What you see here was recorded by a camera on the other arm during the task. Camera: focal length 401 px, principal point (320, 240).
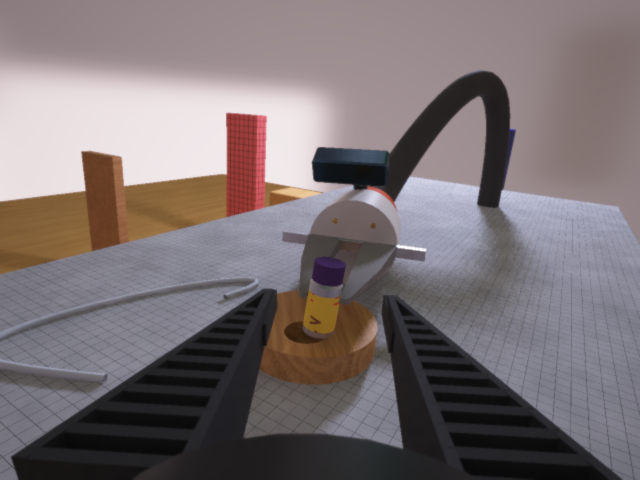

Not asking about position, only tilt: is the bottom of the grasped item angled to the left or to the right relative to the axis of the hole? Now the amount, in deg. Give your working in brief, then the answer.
Bottom at (317, 332)
30 mm back along its center line: (325, 290)
If it were straight, that would be at (320, 290)
The difference has a component of 4.4 px to the right
At about 1.58 px/mm, that's 4.4 / 1.58 = 2.8 mm
Its top leans asin(2.8 / 30) = 5° that way, so its bottom points to the left
Final answer: 5 deg left
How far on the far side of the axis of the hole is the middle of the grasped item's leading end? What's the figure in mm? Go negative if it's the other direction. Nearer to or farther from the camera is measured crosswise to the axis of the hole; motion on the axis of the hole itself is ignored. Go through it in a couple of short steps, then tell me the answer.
Bottom at (317, 332), hole at (305, 331)
Gap along the axis ≈ 1.2 mm
Pushed straight in, it lands at (317, 334)
Its miss has a component of 1.4 px nearer to the camera
Scale that way ≈ 0.8 px/mm
Offset = 1.4 / 0.8 = 1.7 mm
Final answer: -1.7
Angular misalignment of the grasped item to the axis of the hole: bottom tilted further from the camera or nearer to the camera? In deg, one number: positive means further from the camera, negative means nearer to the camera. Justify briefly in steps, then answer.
If it were straight, the grasped item would be seen about 59° from end-on
It's seen about 61° from end-on
Its top leans 61 - 59 = 2° further from the camera, so its bottom points nearer to the camera
Final answer: -2
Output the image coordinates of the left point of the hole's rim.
(284, 330)
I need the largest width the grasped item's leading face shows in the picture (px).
25
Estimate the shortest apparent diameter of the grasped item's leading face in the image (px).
13
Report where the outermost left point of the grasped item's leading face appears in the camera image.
(305, 330)
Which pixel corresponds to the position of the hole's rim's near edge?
(304, 343)
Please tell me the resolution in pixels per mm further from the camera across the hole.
0.8
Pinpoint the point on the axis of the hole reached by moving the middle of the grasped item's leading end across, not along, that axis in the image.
(305, 330)
